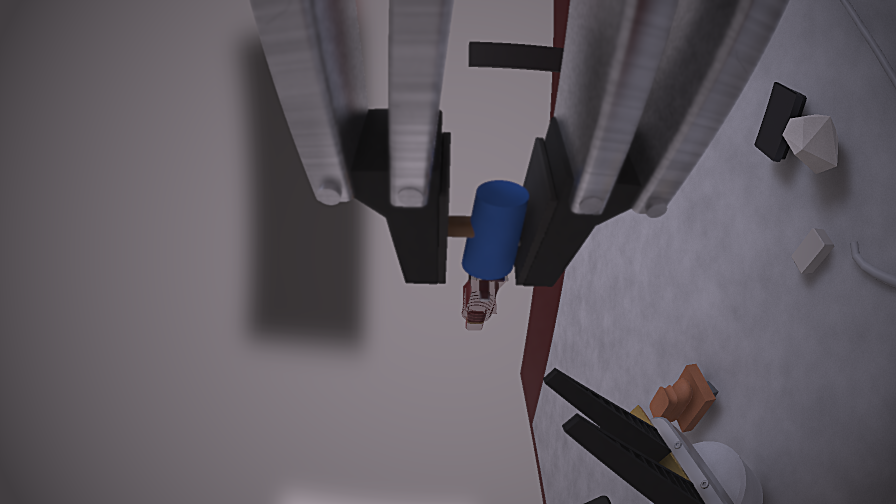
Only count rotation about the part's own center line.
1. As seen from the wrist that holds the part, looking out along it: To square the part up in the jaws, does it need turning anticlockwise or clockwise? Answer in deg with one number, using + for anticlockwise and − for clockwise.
0
